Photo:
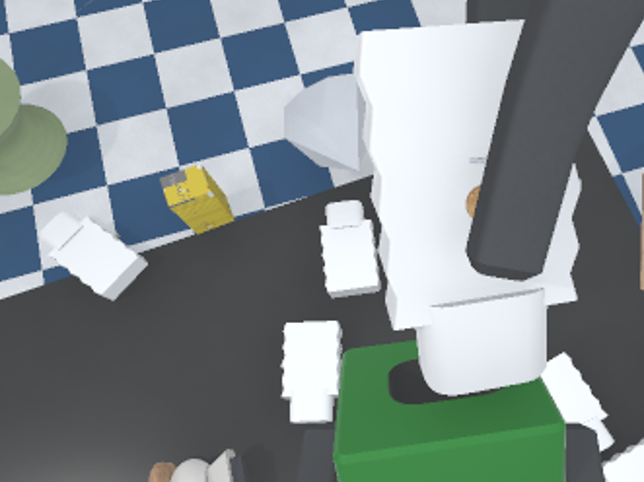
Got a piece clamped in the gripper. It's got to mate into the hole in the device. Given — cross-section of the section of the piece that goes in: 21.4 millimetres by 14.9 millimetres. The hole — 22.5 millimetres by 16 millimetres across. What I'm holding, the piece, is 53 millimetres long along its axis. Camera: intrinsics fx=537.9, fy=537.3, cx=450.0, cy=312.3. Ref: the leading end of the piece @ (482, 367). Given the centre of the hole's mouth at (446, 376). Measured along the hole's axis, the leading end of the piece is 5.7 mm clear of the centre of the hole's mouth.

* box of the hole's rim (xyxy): [387, 351, 507, 404]
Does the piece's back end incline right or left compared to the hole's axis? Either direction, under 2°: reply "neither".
neither
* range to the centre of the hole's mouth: 10.5 cm
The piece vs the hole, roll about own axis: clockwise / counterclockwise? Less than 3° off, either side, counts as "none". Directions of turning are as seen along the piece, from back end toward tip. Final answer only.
counterclockwise
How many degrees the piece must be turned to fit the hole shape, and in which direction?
5° clockwise
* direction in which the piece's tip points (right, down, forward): [0.07, 0.90, 0.43]
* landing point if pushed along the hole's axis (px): (483, 393)
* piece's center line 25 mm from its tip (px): (474, 230)
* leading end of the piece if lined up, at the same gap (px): (444, 350)
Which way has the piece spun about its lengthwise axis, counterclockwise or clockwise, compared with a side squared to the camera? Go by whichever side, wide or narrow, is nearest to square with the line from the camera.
counterclockwise
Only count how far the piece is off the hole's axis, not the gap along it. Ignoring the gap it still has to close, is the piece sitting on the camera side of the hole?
Yes
